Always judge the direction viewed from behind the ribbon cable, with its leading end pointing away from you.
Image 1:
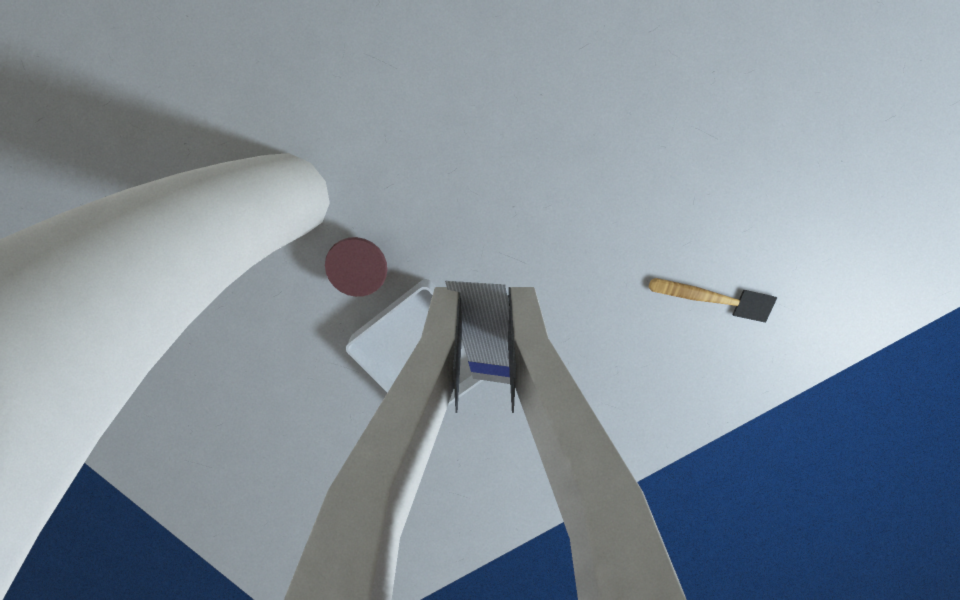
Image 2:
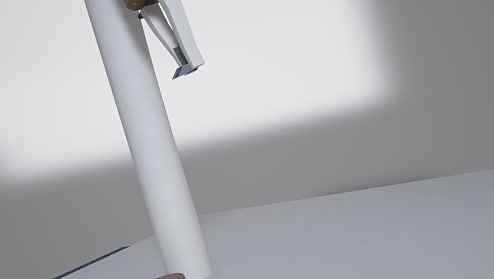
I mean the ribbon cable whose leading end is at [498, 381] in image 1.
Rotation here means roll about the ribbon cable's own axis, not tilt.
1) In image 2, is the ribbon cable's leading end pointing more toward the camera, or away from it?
Toward
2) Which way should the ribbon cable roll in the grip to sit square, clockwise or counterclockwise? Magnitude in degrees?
Counterclockwise, 19°
